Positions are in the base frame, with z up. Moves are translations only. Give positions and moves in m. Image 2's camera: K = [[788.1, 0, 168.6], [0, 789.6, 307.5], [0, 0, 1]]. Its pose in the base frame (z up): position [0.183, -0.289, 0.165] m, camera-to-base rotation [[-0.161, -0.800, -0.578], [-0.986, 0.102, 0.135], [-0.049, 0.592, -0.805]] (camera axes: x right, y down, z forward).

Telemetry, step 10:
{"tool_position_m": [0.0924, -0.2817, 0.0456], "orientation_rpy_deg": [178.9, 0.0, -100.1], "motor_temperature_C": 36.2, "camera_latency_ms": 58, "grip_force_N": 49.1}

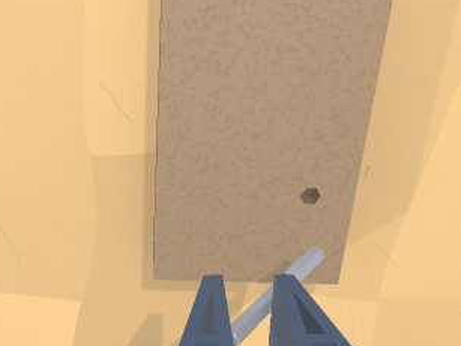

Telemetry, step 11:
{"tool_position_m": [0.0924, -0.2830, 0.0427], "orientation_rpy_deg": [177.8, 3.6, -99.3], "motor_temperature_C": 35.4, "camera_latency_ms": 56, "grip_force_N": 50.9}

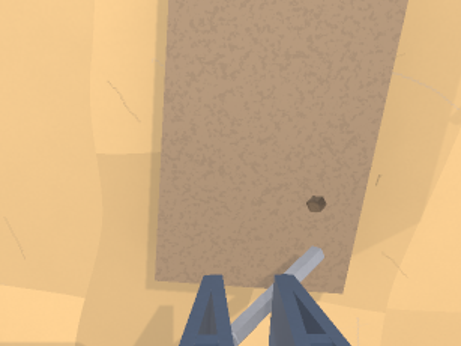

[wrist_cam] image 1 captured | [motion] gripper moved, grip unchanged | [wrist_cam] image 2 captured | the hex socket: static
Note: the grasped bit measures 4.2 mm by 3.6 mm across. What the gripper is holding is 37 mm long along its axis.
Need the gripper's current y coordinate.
-0.2830
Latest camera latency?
56 ms
